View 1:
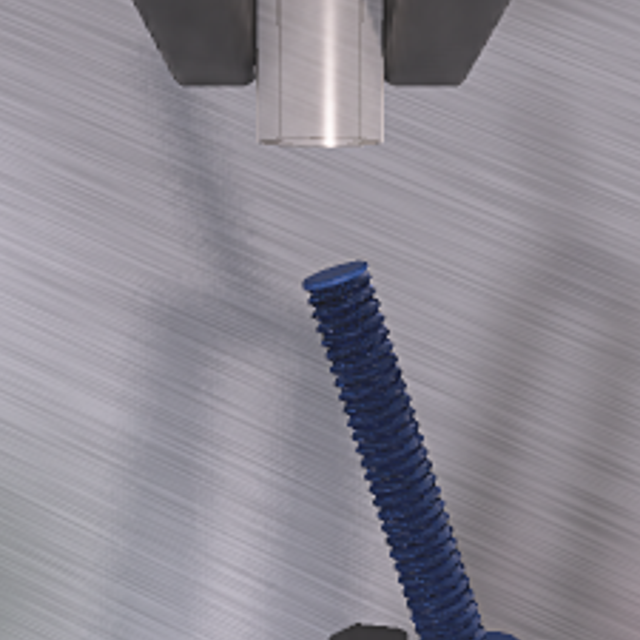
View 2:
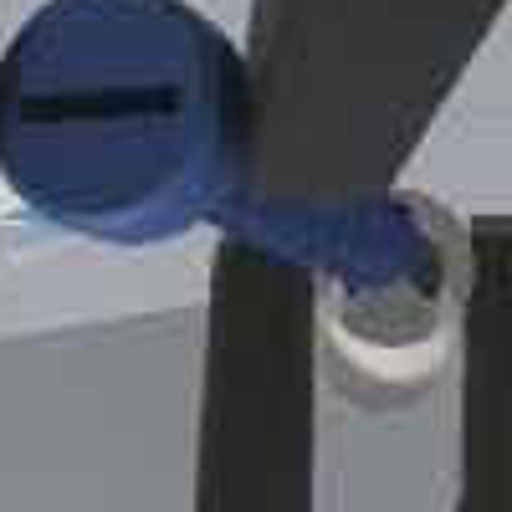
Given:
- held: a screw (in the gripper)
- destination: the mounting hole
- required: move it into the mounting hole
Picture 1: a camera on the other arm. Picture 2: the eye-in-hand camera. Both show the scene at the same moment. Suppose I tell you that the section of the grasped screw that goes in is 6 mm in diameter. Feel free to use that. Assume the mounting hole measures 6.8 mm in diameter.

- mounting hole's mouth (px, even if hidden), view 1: [319, 141]
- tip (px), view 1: [333, 271]
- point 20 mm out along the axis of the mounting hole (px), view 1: [319, 379]
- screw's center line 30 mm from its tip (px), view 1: [438, 595]
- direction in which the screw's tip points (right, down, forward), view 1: [-0.31, -0.94, -0.17]
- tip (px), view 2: [376, 244]
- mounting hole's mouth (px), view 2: [393, 267]
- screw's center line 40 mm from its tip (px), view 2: [110, 109]
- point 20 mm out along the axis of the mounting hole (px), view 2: [399, 212]
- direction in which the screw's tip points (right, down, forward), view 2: [0.41, 0.05, 0.91]
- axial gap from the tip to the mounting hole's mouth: 11 mm
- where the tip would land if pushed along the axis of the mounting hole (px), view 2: [375, 271]
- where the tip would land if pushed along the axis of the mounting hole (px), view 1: [334, 142]
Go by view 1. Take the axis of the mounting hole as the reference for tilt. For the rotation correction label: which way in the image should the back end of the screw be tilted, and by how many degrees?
Left, 18°
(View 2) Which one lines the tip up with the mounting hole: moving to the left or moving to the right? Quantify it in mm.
right, 1 mm
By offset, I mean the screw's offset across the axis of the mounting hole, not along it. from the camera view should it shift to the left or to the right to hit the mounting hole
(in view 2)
to the right
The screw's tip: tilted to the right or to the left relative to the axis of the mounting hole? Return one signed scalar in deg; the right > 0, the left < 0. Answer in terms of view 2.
18
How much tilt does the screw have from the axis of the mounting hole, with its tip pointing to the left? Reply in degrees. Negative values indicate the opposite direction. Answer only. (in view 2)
-18
